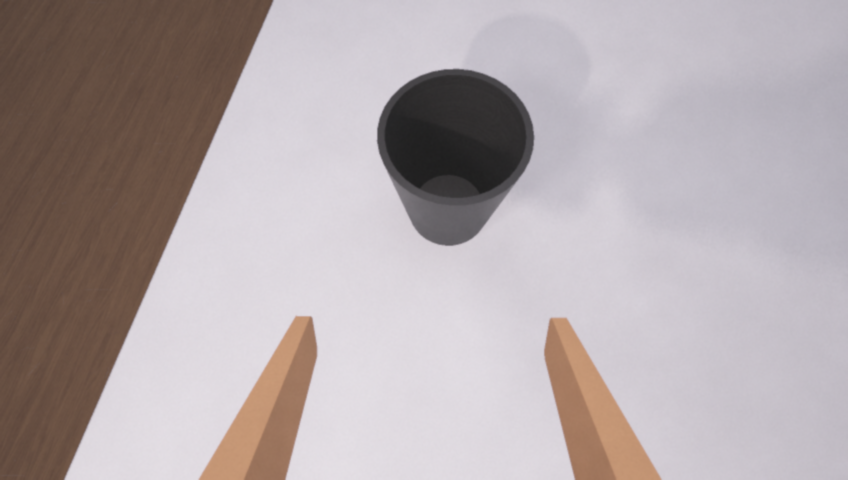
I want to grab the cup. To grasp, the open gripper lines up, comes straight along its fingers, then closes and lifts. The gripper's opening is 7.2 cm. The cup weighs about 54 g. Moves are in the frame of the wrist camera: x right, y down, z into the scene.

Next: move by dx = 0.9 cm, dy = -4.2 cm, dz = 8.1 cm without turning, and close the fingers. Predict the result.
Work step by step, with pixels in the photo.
Open fingertips: (372, 212) and (520, 213)
Their height above the table: 5.5 cm
Way in: clear.
The fingers overlap it by 1.6 cm from their tips.
They meet a corner or a slope.
That's too steep for friction to hold.
Answer: It slips out as the fingers close.
